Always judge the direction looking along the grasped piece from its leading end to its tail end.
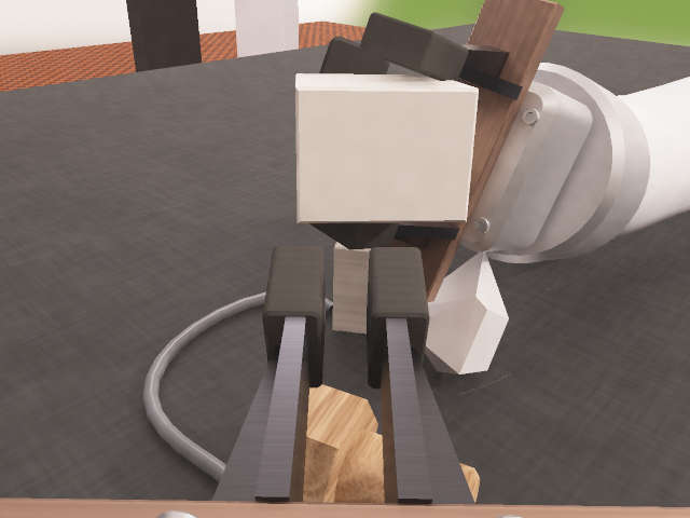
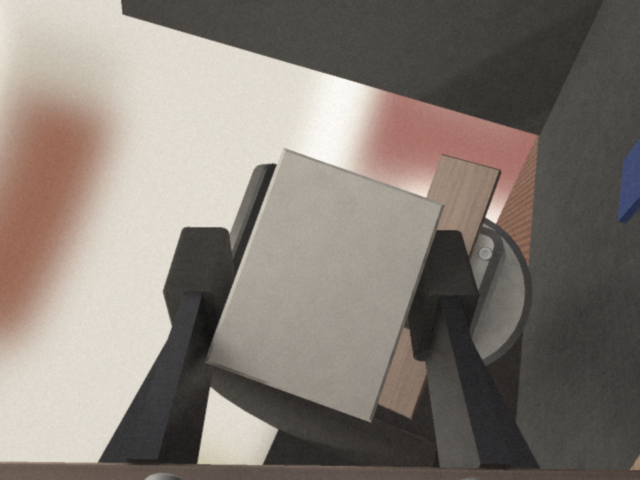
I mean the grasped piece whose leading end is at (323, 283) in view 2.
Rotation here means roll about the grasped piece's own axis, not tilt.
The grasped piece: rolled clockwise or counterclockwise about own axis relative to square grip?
counterclockwise
